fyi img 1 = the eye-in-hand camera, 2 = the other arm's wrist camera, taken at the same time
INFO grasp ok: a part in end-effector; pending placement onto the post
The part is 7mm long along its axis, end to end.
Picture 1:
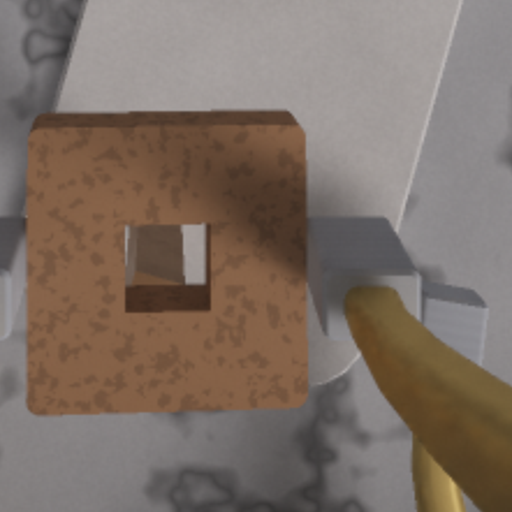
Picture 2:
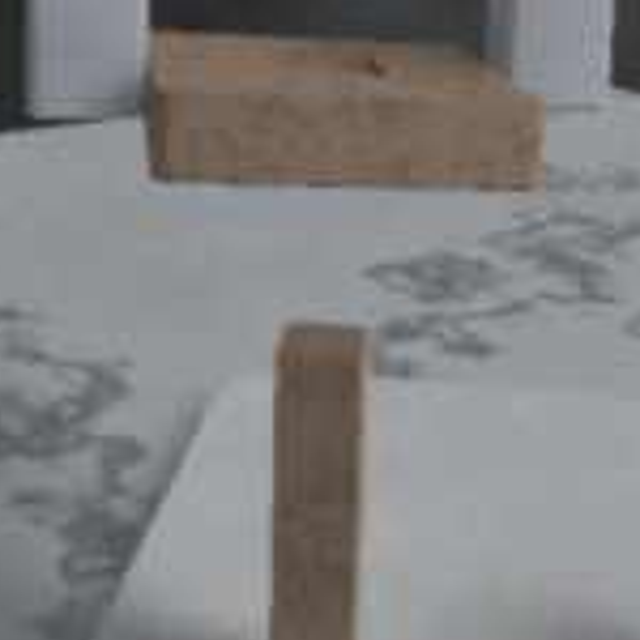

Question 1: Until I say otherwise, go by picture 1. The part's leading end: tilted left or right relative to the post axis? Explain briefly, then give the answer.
Leading end at (164, 243)
10 mm back along its center line: (169, 279)
If it were straight, that would be at (164, 281)
The difference has a component of 4.5 px right
At about 9.27 px/mm, that's 4.5 / 9.27 = 0.5 mm
Its tail end leans asin(0.5 / 10) = 3° that way, so its leading end points left
=> left
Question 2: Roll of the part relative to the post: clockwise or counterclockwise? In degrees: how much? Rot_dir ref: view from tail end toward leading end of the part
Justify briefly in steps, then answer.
Across its leading end, its midline runs from (32, 246) to (295, 241)
Matched to the post, that would run from (37, 209) to (290, 277)
So it's rolled about 16° counterclockwise
=> 16° counterclockwise
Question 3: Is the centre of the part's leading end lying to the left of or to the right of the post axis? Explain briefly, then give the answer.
Leading end at (164, 243), post at (153, 303)
Gap along the axis ≈ 12.8 mm
Pushed straight on, it lands at (164, 204)
Its miss has a component of 10.6 px right
Scale that way ≈ 7.63 px/mm
Offset = 10.6 / 7.63 = 1.4 mm
=> right
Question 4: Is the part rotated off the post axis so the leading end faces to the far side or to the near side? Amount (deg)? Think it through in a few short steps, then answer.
Leading end at (164, 243)
10 mm back along its center line: (169, 279)
If it were straight, that would be at (164, 281)
The difference has a component of 2.1 px to the near side
At about 9.35 px/mm, that's 2.1 / 9.35 = 0.2 mm
Its tail end leans asin(0.2 / 10) = 1° that way, so its leading end points to the far side
=> 1° to the far side
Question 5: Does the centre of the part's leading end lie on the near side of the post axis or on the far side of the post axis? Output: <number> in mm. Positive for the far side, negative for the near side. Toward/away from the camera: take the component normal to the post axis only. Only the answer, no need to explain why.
-12.9
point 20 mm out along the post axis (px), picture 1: (151, 387)
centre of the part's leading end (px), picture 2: (321, 143)
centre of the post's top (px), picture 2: (323, 339)
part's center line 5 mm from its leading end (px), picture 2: (325, 88)
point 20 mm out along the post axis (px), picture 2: (329, 95)
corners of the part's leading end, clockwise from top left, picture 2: (141, 102), (449, 113), (544, 193), (149, 183)
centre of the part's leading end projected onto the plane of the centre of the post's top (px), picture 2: (318, 283)
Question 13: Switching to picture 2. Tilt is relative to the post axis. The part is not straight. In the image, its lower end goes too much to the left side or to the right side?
left
